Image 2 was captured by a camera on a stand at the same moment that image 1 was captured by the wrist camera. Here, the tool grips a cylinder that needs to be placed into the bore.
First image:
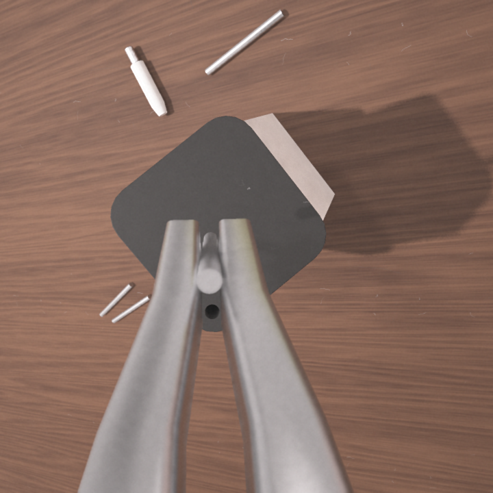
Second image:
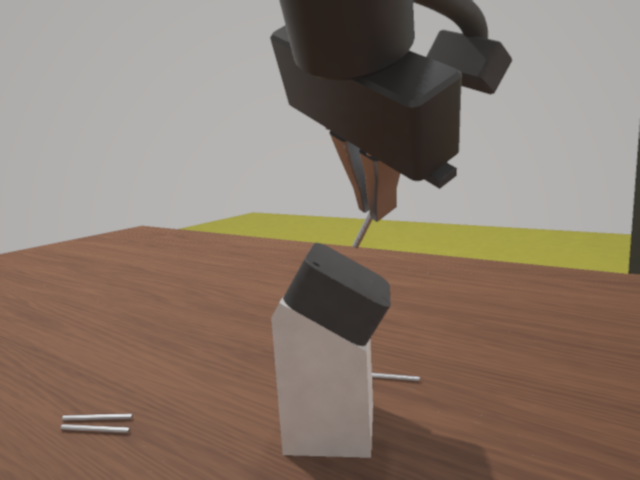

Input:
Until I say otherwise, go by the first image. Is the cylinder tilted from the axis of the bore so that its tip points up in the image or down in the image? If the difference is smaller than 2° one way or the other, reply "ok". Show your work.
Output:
Tip at (210, 238)
50 mm back along its center line: (209, 276)
If it were straight, that would be at (210, 250)
The difference has a component of 25.8 px down in the image
At about 5.7 px/mm, that's 25.8 / 5.7 = 4.5 mm
Its tail end leans asin(4.5 / 50) = 5° that way, so its tip points up in the image
So: up

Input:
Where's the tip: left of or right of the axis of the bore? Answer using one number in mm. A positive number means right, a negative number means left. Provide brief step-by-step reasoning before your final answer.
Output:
Tip at (210, 238), bore at (212, 311)
Gap along the axis ≈ 16.5 mm
Pushed straight in, it lands at (210, 237)
Its miss has a component of 1.2 px left
Scale that way ≈ 2.82 px/mm
Offset = 1.2 / 2.82 = 0.4 mm
So: -0.4

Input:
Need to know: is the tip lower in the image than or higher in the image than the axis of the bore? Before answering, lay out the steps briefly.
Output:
Tip at (210, 238), bore at (212, 311)
Gap along the axis ≈ 16.5 mm
Pushed straight in, it lands at (210, 237)
Its miss has a component of 74.7 px up in the image
Scale that way ≈ 2.8 px/mm
Offset = 74.7 / 2.8 = 26.7 mm
So: higher
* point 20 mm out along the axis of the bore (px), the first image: (212, 327)
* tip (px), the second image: (355, 246)
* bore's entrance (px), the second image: (316, 264)
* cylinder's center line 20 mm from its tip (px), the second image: (368, 219)
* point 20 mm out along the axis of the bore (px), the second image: (332, 236)
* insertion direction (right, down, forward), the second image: [-0.47, 0.85, 0.25]
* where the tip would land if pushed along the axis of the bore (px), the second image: (342, 268)
